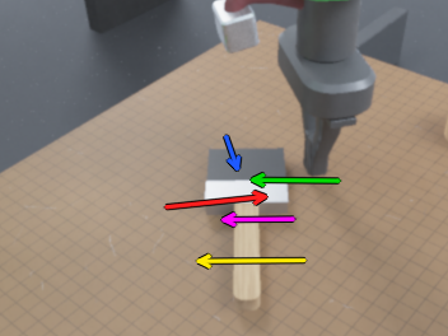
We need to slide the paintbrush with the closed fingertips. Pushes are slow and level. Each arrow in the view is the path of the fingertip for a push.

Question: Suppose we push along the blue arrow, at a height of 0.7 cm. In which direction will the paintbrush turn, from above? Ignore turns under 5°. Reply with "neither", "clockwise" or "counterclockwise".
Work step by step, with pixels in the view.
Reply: The push goes from (226, 136) to (237, 168).
In the view, it goes mostly down.
The center of mass is at (246, 202).
The push's line passes through the center of mass.
Pushing down, through the center of mass, slides it with almost no turn.
Answer: neither
